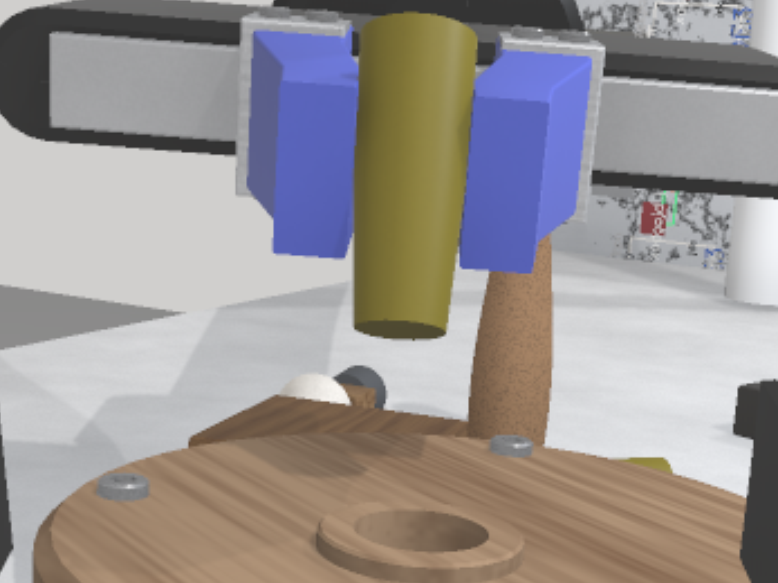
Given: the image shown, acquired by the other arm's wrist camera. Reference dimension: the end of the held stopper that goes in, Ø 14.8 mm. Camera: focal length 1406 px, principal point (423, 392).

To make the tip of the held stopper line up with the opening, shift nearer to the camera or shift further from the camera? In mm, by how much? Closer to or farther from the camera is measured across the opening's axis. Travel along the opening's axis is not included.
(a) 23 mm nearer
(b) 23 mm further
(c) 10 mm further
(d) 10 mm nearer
a
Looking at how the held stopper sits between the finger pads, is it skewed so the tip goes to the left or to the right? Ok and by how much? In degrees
0.8° right
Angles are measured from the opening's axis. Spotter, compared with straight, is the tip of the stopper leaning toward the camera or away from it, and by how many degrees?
Toward the camera, 21.5°
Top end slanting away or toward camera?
away
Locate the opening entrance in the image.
(421, 530)
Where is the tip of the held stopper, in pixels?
(399, 330)
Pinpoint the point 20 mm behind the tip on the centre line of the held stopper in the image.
(409, 180)
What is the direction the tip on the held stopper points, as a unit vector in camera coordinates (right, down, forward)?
[-0.06, 0.98, -0.17]
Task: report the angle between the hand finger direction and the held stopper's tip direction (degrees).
62.3
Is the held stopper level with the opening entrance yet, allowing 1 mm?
no
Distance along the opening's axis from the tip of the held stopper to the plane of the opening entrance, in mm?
19 mm
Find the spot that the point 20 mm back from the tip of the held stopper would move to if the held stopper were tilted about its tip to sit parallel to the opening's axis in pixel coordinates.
(411, 173)
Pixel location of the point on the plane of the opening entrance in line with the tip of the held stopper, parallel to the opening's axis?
(389, 474)
